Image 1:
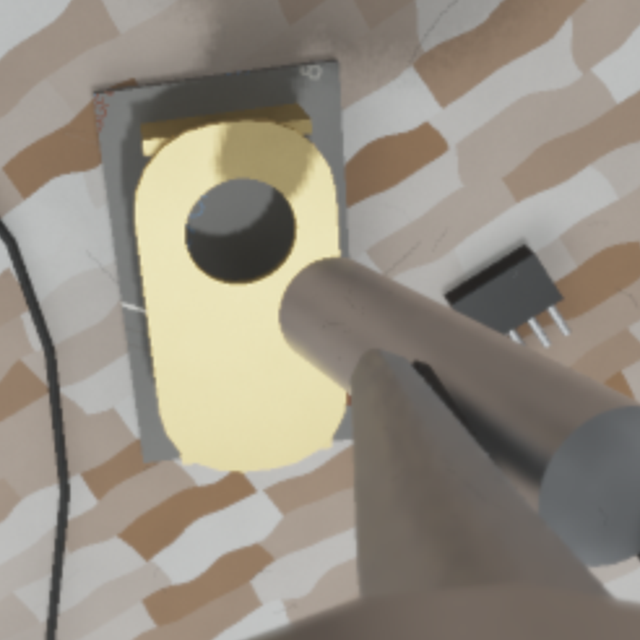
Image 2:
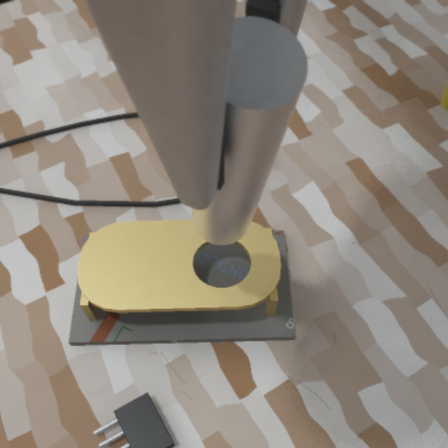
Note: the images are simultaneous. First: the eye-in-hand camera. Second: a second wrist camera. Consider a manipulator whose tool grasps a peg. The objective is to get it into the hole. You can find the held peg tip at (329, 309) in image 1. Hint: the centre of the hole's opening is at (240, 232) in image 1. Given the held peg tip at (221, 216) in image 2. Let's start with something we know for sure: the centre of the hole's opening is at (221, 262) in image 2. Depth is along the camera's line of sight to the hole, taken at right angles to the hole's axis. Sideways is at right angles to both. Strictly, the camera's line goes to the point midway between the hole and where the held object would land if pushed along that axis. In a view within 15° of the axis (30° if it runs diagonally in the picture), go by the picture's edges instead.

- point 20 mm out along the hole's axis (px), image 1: (254, 267)
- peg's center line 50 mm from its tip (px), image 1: (510, 422)
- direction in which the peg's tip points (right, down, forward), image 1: [-0.23, -0.23, 0.95]
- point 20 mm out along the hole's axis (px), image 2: (221, 233)
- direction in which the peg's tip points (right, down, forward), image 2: [-0.08, 0.25, 0.96]
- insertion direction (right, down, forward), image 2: [0.01, 0.48, 0.87]
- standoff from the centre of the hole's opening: 43 mm
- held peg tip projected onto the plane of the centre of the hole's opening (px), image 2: (222, 283)
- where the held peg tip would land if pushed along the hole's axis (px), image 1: (286, 227)

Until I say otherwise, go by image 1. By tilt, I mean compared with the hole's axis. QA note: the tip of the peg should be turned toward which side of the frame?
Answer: Right

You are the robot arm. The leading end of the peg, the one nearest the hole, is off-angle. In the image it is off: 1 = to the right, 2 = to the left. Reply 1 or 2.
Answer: 2

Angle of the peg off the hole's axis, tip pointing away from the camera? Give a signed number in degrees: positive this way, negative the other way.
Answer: 0.2

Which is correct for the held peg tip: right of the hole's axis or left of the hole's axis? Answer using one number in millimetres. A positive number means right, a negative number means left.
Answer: 9

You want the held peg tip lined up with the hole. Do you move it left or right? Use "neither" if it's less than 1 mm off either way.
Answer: left

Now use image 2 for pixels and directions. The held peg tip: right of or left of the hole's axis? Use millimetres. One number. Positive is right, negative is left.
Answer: 0

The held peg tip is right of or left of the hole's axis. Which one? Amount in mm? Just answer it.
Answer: 0 mm
